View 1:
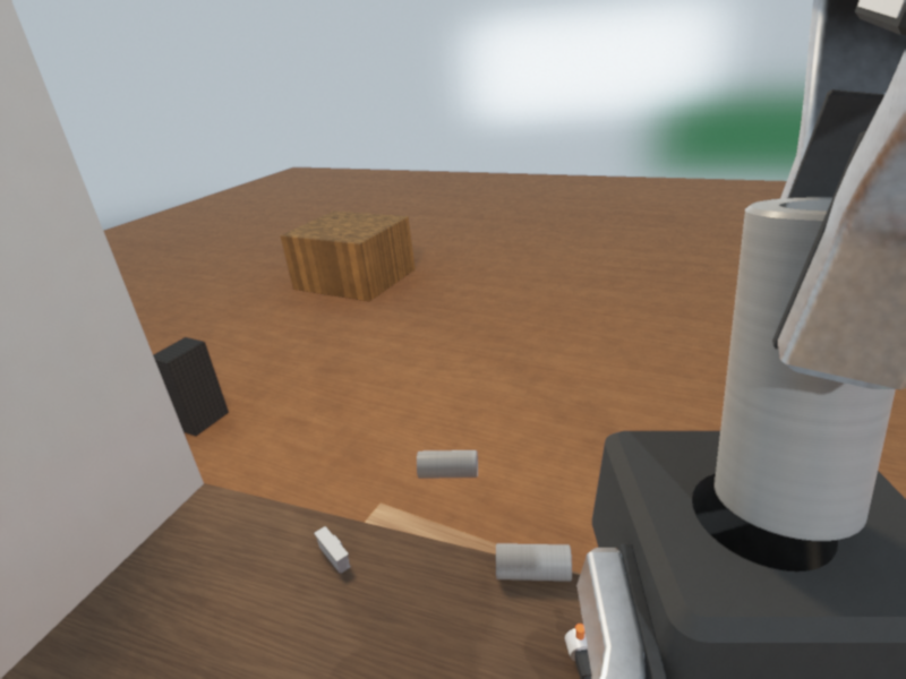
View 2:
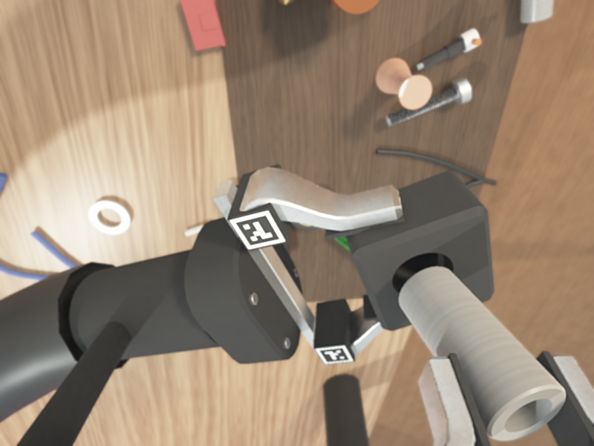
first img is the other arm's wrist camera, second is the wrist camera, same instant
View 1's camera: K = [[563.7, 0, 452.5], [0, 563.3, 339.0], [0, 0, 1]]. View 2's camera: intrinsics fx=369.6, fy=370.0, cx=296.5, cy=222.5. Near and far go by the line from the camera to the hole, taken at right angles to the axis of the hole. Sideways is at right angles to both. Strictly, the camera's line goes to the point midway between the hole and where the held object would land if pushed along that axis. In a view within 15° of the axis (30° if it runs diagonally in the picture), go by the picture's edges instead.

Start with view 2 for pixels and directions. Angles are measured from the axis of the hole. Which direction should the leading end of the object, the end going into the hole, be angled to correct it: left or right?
right
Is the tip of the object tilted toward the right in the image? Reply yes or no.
no
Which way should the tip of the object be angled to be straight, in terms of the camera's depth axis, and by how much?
Toward the camera, 2°
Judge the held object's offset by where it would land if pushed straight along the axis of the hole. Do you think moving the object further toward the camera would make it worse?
No
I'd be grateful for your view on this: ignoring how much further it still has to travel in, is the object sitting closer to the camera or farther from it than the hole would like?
farther
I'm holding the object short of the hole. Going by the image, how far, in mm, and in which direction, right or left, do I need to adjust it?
1 mm, right
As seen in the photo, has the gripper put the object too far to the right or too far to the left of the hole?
It has put it too far to the left.
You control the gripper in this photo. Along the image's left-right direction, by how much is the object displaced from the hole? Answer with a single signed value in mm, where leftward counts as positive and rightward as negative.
+1 mm
